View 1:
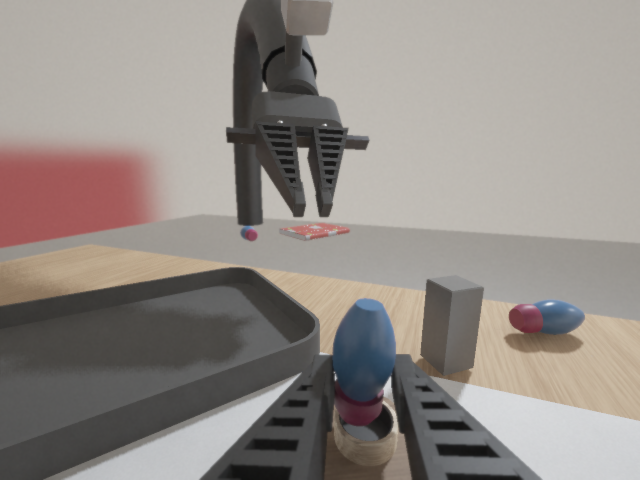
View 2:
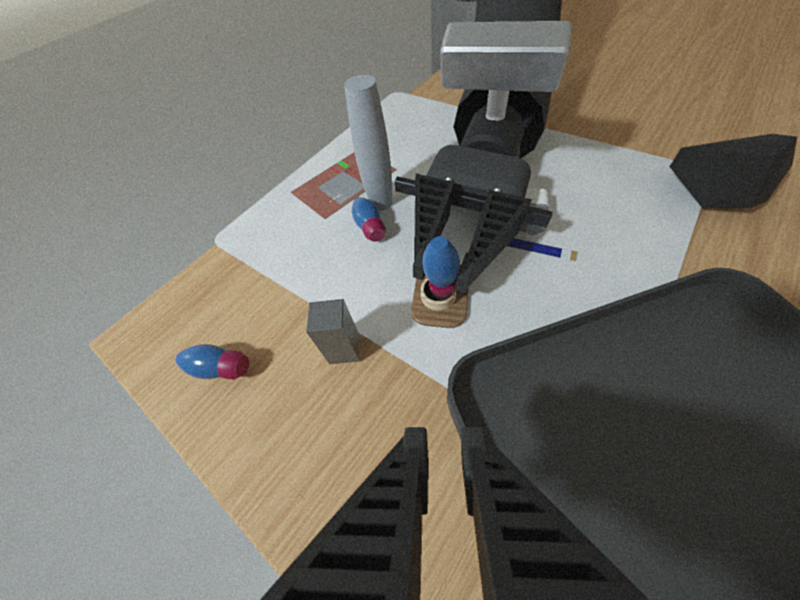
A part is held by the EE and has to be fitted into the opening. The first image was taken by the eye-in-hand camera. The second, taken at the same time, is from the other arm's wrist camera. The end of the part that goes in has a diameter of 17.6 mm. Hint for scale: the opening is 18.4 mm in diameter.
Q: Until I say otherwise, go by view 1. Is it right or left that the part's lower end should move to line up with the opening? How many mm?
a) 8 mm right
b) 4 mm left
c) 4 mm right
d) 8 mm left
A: c
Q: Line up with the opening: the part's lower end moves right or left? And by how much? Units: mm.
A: Right, 4 mm
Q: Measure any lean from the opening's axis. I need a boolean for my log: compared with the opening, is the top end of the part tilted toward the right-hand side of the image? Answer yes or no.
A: yes
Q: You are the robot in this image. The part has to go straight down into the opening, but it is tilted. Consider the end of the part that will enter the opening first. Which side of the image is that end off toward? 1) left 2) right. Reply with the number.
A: 1
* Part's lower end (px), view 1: [356, 411]
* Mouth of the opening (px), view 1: [365, 416]
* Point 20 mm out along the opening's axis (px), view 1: [367, 369]
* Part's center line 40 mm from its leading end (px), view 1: [368, 312]
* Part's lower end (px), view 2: [443, 288]
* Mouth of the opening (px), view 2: [438, 288]
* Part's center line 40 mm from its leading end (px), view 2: [439, 246]
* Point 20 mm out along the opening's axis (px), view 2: [438, 269]
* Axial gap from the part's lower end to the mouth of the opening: 2 mm
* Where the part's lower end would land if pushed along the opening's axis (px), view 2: [443, 290]
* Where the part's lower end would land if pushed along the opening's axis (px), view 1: [355, 415]
